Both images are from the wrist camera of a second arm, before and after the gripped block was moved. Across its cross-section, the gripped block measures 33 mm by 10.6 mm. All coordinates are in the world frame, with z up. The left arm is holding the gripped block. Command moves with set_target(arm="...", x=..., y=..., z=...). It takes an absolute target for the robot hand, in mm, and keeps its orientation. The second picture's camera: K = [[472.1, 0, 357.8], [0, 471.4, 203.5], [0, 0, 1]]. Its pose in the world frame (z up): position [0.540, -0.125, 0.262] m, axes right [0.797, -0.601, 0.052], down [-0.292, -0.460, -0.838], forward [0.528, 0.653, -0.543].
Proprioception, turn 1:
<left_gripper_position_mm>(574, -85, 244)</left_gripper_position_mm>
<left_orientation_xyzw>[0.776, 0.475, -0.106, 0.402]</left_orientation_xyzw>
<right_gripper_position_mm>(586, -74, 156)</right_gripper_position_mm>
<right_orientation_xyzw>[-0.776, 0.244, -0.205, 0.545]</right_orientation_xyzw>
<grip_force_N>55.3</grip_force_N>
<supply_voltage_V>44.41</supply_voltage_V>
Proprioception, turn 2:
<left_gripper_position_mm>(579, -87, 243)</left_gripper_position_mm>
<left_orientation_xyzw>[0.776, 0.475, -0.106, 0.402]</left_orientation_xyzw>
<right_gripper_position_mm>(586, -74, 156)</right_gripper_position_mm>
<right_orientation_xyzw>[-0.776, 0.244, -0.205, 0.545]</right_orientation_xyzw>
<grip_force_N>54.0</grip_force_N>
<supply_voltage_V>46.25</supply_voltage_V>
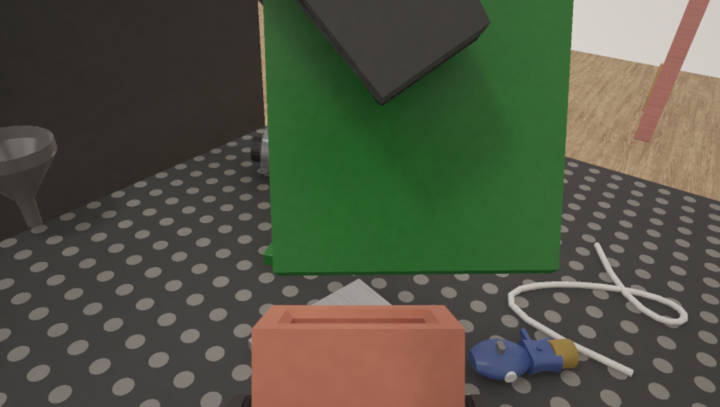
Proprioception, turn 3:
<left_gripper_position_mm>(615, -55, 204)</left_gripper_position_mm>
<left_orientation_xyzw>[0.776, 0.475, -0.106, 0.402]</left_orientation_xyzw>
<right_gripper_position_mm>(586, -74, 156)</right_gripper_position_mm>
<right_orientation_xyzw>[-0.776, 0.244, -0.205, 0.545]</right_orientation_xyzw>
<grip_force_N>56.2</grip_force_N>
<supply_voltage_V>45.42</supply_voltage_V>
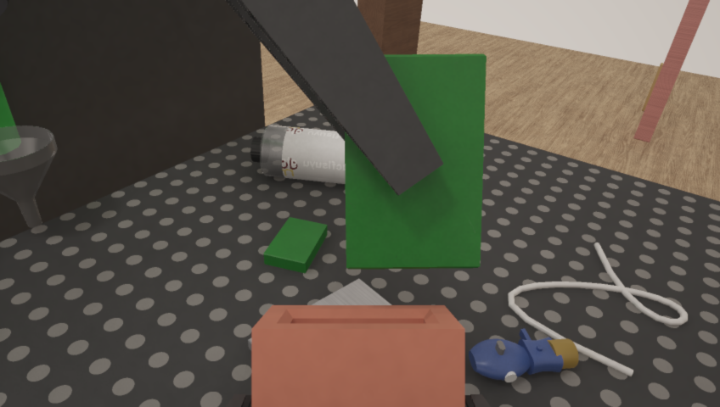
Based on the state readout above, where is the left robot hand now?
(615, -55, 204)
